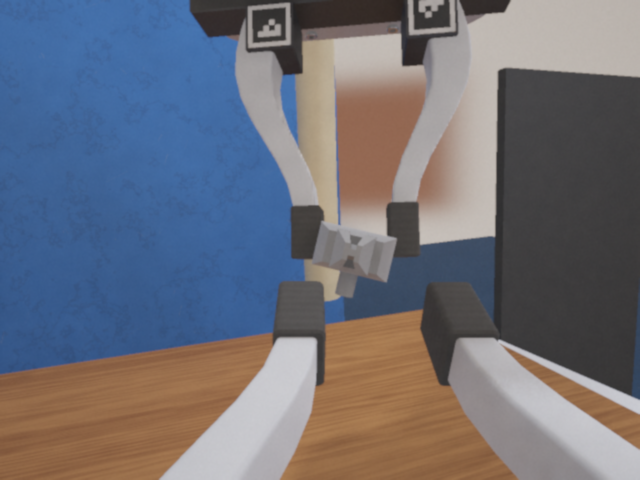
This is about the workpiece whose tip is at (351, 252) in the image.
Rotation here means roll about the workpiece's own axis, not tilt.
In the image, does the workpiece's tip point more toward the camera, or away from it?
toward
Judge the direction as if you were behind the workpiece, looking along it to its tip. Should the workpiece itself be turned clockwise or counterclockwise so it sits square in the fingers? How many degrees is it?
14.8° clockwise
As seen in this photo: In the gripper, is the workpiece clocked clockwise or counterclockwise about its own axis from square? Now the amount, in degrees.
14.8° clockwise
